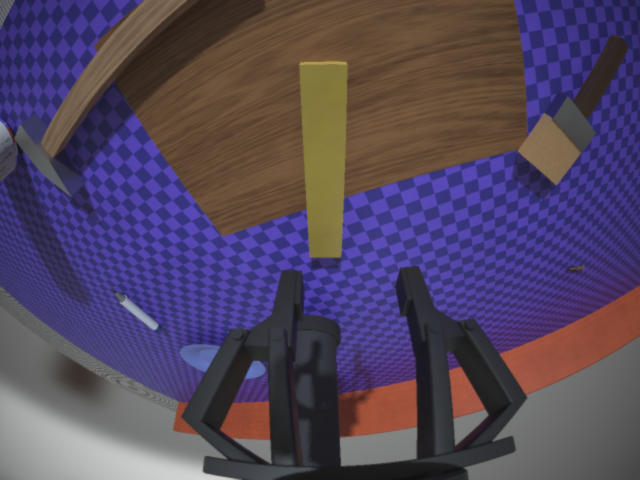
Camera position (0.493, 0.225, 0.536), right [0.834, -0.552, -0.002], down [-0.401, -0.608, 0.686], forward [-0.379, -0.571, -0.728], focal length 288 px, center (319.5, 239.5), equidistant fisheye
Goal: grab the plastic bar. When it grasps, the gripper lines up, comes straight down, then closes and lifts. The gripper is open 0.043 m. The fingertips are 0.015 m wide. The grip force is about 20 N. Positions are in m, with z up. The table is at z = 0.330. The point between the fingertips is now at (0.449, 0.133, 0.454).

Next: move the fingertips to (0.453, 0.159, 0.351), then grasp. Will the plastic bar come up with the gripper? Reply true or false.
false

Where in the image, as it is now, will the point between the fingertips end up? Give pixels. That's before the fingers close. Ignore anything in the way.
(324, 136)

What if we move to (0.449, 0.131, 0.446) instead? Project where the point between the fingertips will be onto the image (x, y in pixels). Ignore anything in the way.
(351, 268)

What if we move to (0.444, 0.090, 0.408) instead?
(370, 261)
